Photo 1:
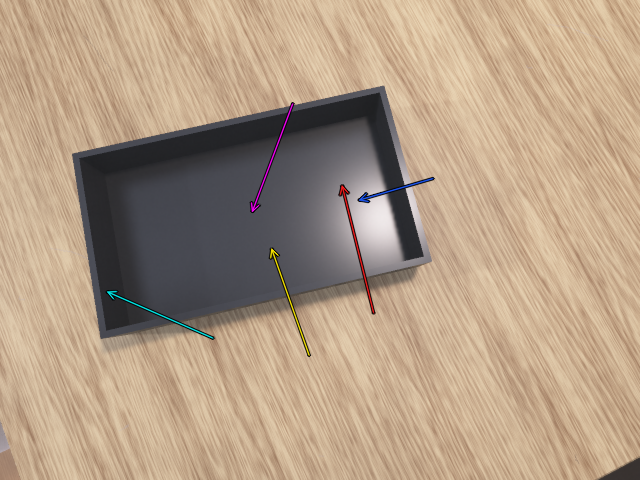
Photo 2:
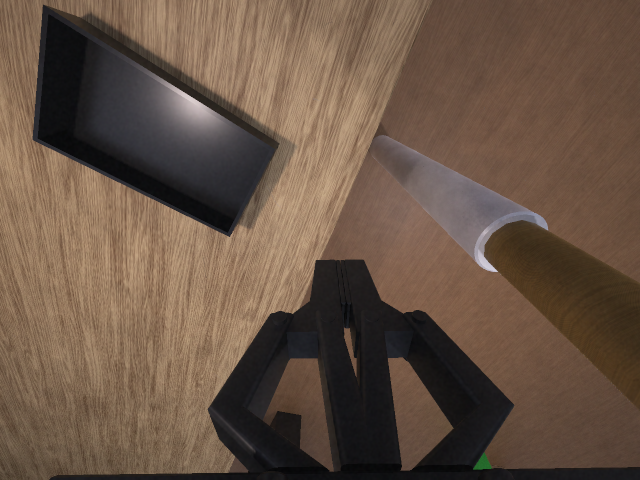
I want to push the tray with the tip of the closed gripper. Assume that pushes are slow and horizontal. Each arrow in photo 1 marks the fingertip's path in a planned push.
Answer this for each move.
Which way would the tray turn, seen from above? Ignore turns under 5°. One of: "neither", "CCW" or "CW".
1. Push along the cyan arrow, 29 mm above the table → CW
